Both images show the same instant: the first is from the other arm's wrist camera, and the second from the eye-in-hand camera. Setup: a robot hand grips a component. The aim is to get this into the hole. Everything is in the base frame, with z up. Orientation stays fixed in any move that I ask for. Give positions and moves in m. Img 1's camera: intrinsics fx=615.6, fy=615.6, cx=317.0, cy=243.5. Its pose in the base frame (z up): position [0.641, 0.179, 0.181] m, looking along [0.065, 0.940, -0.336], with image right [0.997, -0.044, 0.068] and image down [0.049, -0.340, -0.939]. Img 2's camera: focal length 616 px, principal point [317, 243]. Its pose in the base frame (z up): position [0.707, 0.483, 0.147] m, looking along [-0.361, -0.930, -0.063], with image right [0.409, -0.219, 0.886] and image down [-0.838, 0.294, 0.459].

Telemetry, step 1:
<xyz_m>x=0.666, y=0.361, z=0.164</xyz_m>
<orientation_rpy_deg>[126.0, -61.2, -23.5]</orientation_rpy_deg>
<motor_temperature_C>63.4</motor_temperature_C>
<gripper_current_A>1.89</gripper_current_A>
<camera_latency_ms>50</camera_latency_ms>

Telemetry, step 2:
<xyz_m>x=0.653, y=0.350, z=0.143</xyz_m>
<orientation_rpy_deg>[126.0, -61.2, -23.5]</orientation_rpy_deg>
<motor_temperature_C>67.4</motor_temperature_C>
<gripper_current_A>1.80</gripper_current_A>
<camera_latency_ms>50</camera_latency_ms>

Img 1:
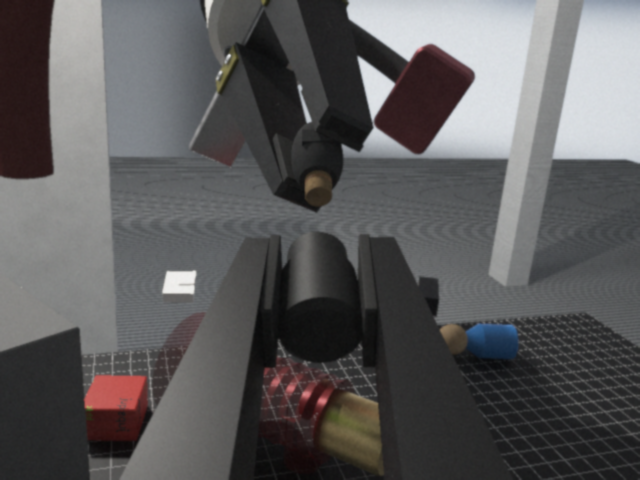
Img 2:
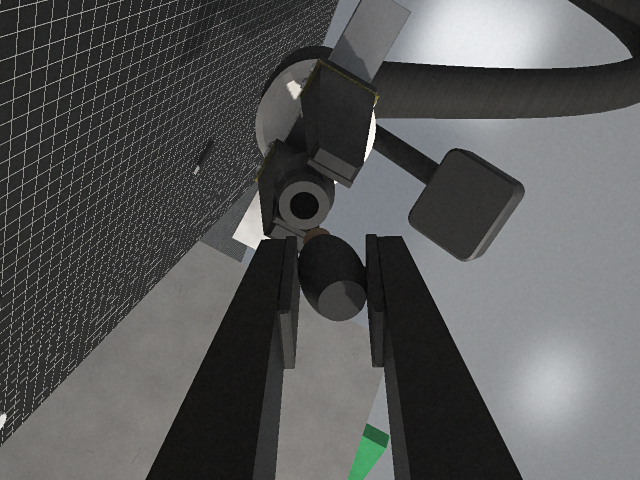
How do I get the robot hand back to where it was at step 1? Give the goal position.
x=0.666, y=0.361, z=0.164
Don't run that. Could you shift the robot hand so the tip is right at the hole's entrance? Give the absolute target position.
x=0.652, y=0.329, z=0.134
